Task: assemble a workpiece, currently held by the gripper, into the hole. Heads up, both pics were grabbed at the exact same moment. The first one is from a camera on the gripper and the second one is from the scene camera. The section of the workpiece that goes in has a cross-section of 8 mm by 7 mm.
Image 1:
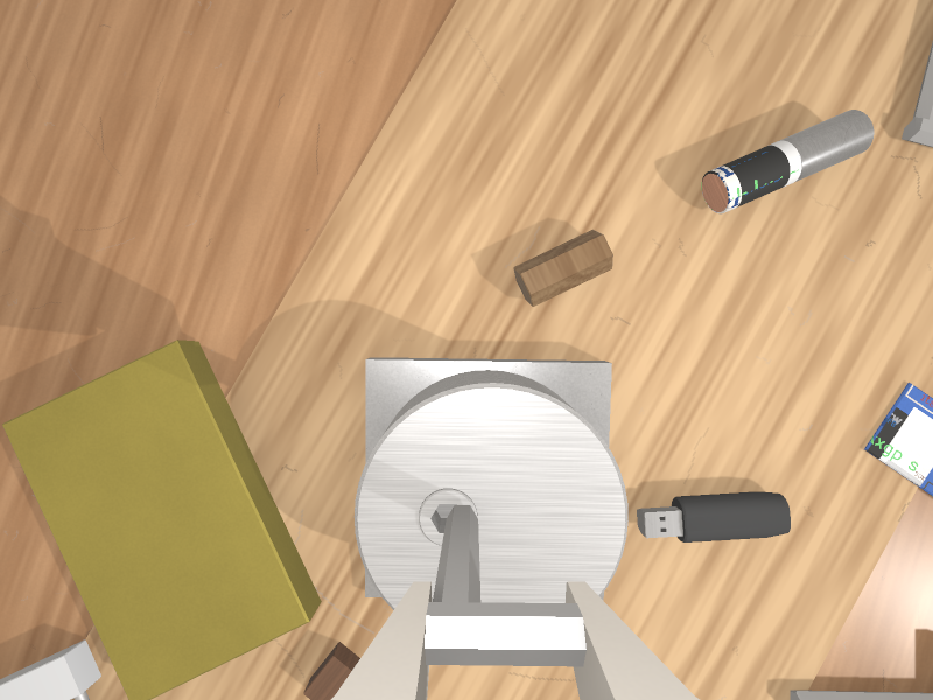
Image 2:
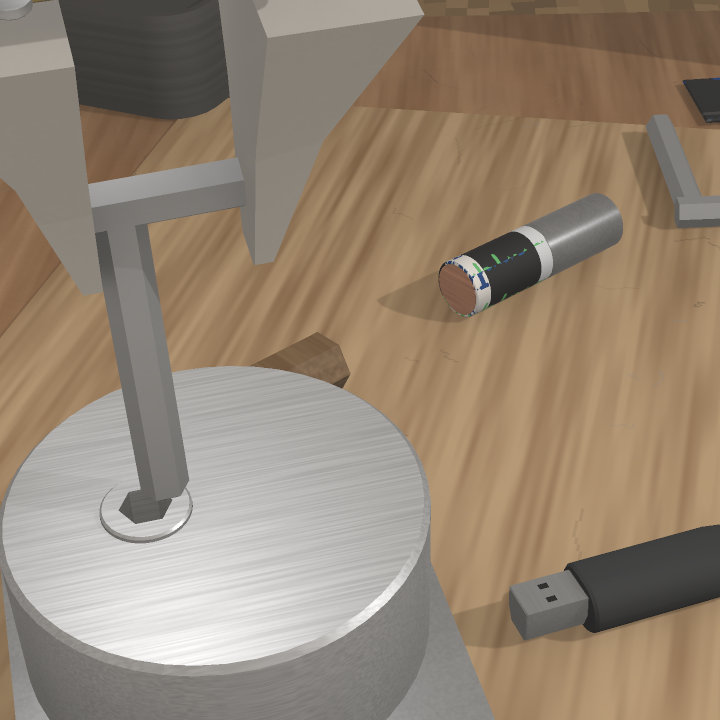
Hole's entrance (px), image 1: (447, 518)
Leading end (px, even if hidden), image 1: (462, 518)
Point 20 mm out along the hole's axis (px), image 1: (444, 556)
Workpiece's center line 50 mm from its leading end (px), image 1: (455, 623)
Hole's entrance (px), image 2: (145, 505)
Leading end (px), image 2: (165, 487)
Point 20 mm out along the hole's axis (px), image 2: (130, 413)
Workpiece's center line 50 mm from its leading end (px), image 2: (118, 220)
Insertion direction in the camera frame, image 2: [0.02, 0.77, 0.63]
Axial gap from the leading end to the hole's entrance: 2.0 mm
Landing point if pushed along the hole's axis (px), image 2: (166, 496)
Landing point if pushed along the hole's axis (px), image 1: (462, 515)
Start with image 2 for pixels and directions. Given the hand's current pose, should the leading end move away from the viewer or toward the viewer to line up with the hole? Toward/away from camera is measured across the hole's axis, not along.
Toward
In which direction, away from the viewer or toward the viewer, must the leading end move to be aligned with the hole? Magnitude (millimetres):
Toward, 1.2 mm
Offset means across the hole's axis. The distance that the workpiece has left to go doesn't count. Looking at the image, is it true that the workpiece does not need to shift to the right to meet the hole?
Yes
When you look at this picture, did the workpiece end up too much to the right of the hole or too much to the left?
right
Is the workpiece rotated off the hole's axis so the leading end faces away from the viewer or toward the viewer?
Toward
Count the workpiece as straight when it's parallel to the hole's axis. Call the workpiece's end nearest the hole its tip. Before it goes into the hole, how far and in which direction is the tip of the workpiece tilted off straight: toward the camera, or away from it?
5° toward the camera
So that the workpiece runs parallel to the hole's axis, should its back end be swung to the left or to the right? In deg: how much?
Right, 1 deg
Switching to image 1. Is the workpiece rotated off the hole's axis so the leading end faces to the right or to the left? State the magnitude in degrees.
Right, 1 deg
